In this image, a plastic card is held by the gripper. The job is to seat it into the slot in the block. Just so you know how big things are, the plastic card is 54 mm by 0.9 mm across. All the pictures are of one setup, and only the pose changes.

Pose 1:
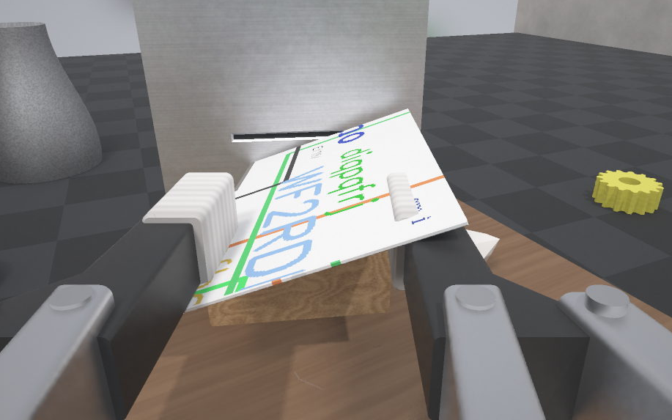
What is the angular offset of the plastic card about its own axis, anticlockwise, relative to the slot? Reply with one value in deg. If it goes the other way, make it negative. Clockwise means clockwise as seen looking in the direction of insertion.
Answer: 19
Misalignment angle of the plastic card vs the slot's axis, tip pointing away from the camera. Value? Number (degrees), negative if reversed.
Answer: 5
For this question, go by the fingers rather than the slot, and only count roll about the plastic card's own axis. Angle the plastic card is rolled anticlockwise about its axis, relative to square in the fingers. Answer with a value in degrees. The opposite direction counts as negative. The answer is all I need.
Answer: 19

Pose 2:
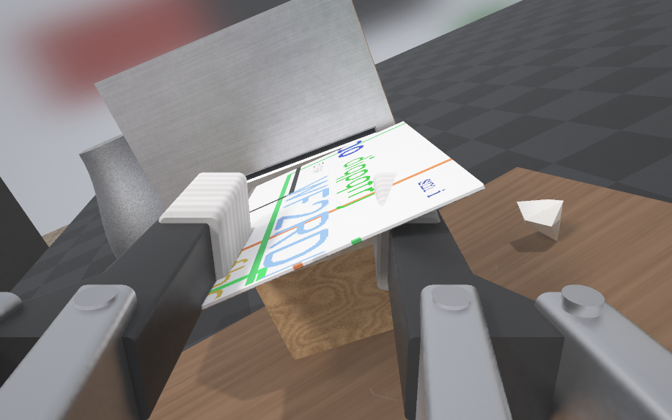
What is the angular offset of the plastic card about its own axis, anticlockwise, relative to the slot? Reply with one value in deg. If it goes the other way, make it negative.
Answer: 3
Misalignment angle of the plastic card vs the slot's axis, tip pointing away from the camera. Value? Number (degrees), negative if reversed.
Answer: 7
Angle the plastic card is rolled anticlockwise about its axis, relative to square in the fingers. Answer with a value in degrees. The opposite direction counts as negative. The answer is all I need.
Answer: 24

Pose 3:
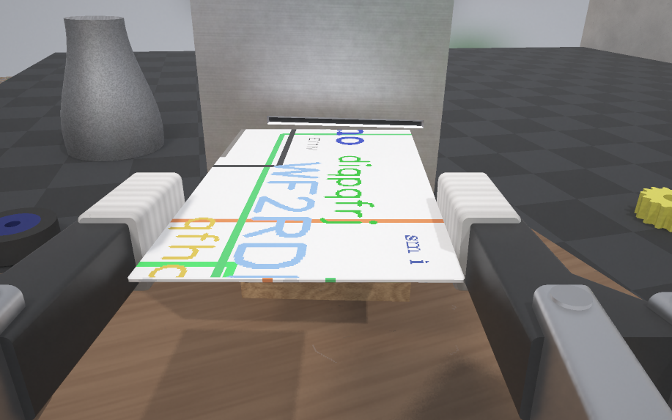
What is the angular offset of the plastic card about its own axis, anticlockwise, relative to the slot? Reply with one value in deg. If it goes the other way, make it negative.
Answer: 2
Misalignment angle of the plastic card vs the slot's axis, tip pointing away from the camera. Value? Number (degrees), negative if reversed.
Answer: 0
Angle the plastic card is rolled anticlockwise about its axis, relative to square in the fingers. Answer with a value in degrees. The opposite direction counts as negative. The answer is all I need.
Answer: 0

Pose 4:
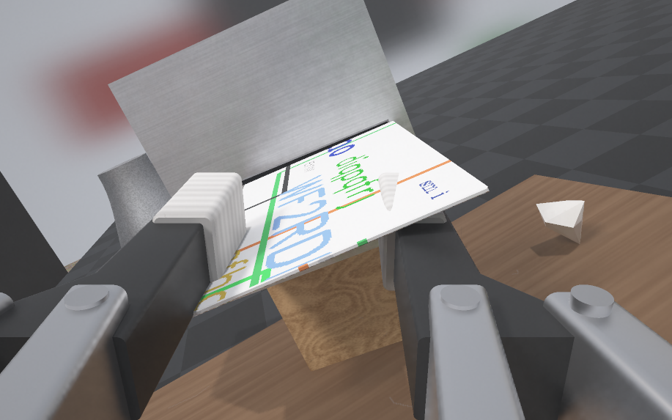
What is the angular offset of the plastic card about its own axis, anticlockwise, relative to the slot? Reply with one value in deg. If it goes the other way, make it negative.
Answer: 0
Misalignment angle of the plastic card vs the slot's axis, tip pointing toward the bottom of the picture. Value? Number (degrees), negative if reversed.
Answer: 3
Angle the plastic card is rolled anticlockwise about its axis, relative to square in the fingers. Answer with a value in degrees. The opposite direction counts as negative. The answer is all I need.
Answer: 23

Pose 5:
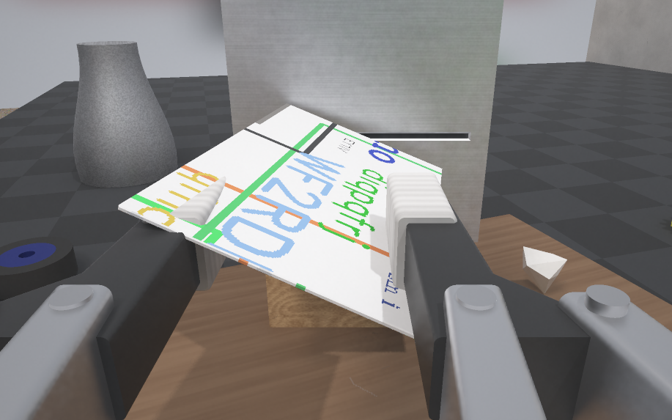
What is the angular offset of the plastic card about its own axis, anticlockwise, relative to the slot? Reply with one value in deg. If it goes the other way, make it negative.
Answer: -20
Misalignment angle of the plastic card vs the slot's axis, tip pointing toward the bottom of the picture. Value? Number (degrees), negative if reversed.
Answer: 0
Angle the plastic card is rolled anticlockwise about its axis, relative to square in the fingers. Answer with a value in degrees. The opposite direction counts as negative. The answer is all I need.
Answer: -20

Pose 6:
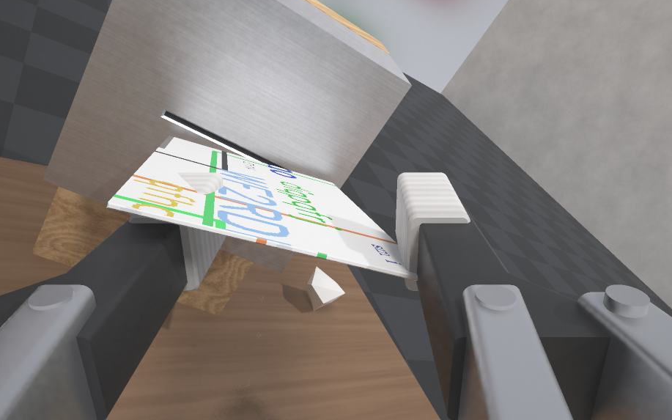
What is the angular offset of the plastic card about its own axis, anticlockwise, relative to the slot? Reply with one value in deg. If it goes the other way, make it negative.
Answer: 11
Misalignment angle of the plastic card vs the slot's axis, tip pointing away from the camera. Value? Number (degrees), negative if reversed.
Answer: 18
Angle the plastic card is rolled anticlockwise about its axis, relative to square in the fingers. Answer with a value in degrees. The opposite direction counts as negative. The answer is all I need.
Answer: -19

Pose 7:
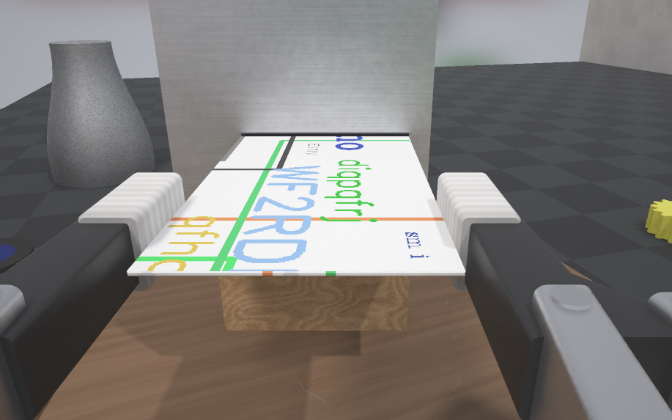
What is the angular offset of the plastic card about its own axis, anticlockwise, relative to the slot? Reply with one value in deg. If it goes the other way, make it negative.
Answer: 0
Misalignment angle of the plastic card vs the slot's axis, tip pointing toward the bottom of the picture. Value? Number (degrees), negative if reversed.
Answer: 0
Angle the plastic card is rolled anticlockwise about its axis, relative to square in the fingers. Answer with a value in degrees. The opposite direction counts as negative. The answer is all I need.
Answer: 0

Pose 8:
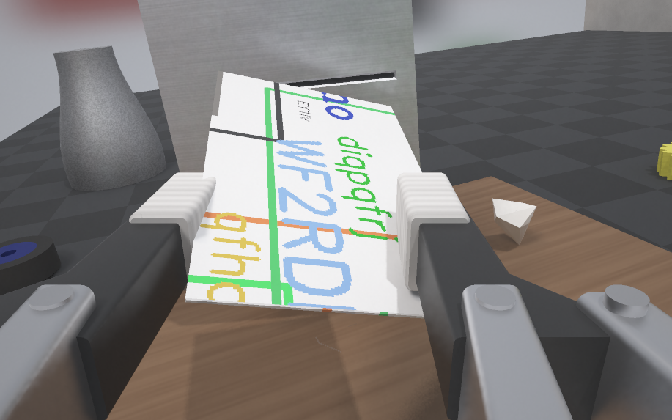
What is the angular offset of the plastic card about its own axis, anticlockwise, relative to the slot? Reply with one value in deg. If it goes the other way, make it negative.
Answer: -21
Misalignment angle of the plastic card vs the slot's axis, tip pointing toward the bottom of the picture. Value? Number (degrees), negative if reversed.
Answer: -16
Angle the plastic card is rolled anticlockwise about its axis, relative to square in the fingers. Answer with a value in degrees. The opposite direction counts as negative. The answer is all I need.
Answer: -17
